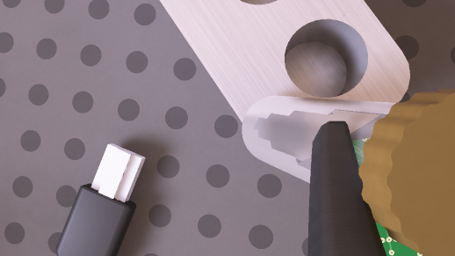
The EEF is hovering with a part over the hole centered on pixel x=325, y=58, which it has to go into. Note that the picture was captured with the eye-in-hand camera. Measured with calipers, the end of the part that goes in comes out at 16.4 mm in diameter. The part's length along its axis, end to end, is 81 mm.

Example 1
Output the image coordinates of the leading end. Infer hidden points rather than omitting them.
(274, 129)
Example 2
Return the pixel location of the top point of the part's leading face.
(274, 98)
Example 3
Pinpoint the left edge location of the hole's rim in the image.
(284, 59)
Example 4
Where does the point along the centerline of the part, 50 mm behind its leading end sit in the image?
(361, 151)
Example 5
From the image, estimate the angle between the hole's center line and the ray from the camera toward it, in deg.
9 degrees
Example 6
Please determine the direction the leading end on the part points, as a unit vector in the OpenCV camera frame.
[0.00, -0.03, 1.00]
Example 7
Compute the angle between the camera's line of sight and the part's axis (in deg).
16 degrees
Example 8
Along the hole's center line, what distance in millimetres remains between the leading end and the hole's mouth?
Unclear when looking along the axis: probably 0 to 17 mm. A side view would help.
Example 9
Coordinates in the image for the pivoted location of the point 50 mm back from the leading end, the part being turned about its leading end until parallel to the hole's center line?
(284, 123)
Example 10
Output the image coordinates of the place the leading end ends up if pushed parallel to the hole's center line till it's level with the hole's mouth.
(274, 129)
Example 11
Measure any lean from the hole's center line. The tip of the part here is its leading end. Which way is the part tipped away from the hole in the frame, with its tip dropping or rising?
rising
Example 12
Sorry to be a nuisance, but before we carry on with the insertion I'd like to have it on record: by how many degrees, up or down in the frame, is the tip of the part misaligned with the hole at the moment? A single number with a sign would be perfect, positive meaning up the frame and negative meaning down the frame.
+5°
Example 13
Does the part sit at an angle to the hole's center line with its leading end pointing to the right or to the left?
Left
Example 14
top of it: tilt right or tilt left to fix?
left
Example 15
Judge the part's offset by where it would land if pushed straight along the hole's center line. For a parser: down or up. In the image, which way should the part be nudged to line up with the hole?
up
